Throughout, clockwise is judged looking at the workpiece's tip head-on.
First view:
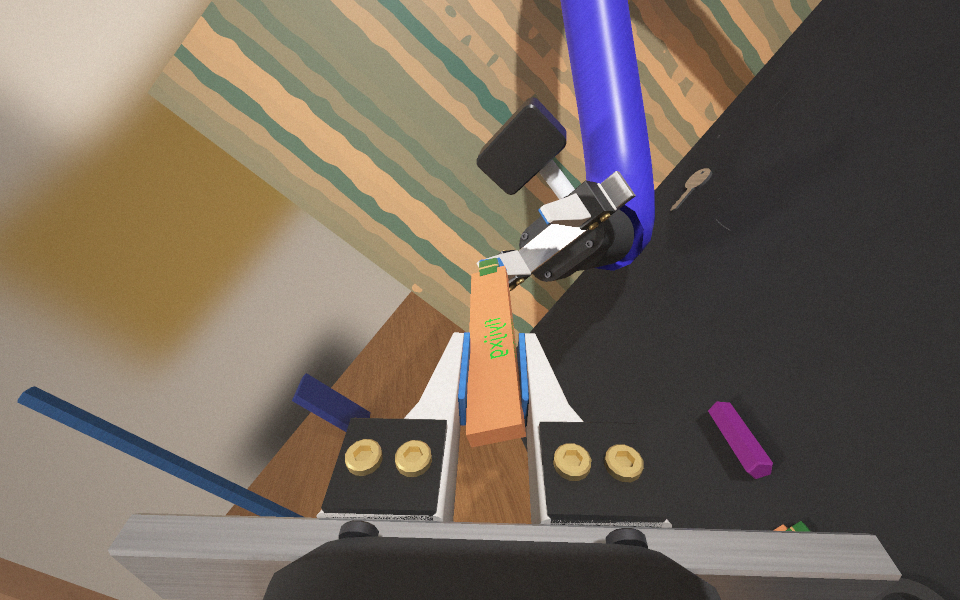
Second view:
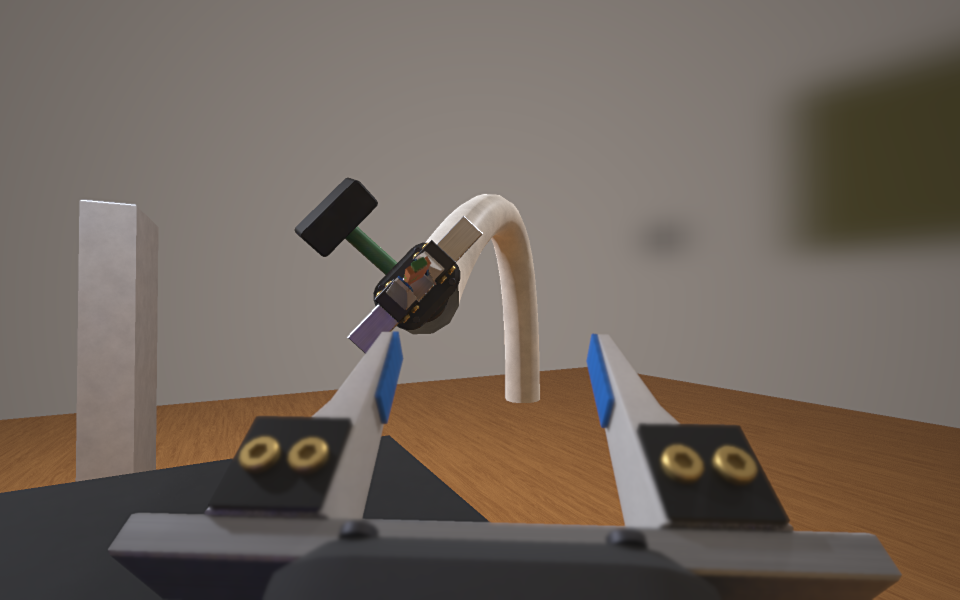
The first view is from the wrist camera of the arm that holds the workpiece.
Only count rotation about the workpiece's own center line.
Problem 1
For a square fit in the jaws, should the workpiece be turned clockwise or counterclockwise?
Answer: Counterclockwise
